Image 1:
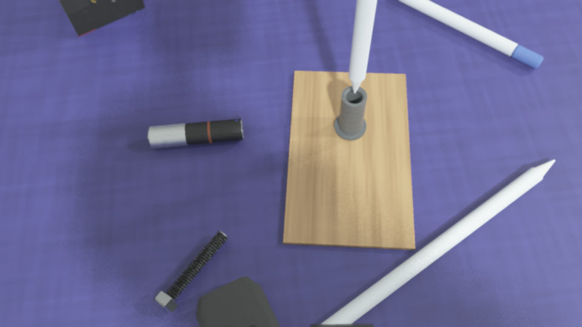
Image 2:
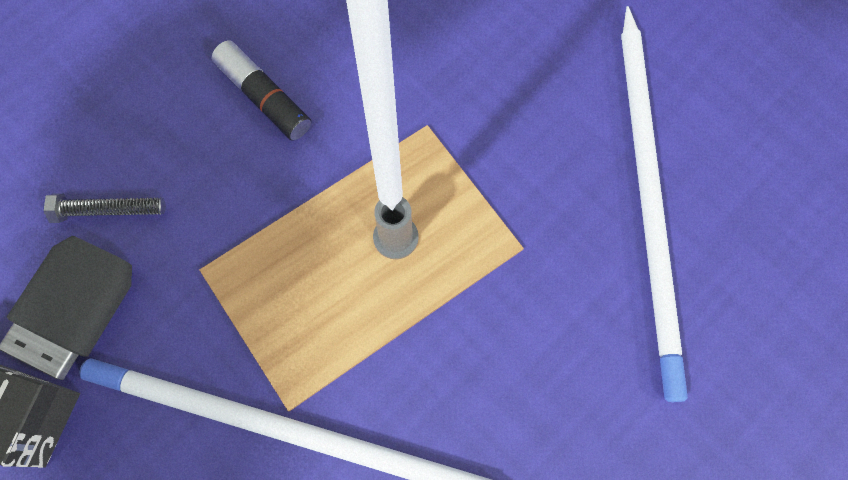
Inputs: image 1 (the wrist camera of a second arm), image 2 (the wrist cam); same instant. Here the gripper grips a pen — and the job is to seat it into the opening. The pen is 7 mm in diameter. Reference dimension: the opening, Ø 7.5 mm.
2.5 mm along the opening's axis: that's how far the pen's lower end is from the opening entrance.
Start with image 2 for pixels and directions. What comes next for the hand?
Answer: It's lined up and straight, so guide it straight in.
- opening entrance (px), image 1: [354, 95]
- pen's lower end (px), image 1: [354, 92]
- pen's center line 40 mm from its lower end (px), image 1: [363, 29]
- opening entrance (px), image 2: [392, 211]
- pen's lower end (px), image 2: [392, 209]
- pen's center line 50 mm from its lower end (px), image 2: [383, 136]
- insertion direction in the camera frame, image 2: [0.00, 0.31, 0.95]
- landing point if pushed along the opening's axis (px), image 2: [392, 212]
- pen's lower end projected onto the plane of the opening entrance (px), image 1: [354, 96]
